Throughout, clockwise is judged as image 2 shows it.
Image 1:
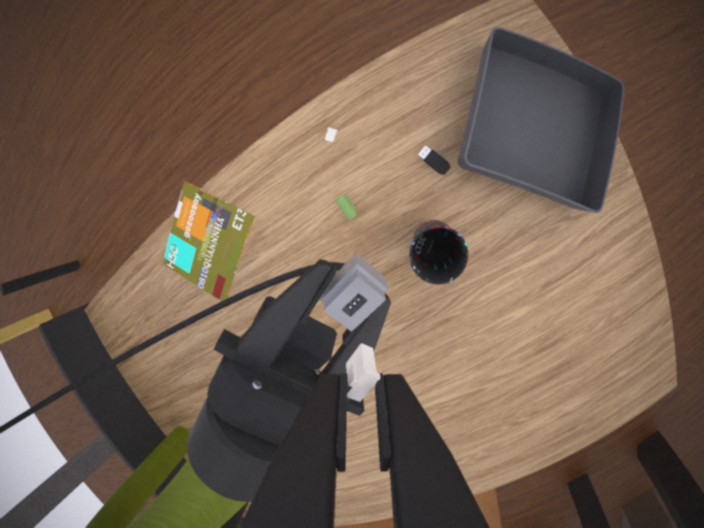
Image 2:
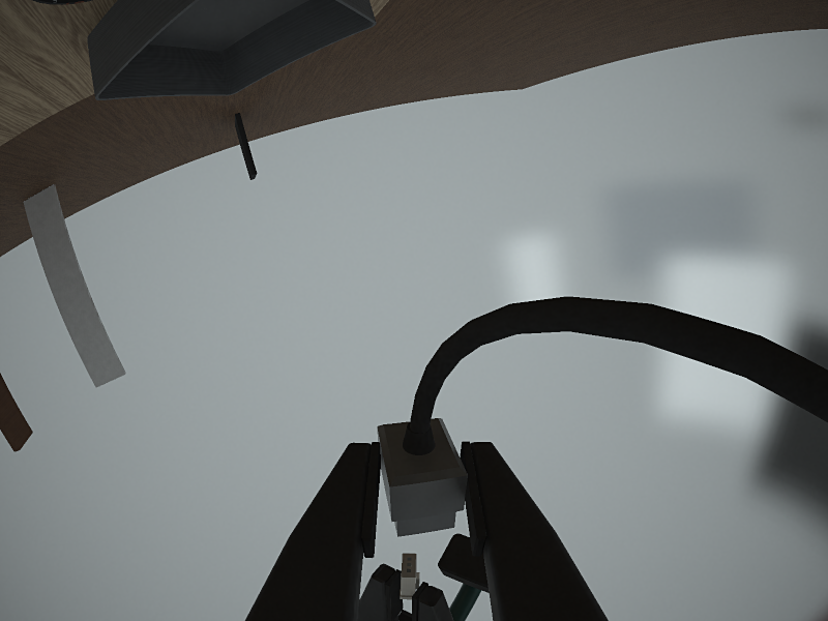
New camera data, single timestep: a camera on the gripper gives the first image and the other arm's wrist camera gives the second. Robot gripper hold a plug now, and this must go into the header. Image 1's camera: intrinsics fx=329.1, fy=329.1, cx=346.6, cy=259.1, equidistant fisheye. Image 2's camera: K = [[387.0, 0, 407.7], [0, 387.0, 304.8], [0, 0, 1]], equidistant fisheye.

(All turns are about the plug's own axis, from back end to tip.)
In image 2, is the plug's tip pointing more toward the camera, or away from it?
toward

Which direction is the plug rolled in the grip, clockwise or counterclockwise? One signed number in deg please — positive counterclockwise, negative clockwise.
29.7
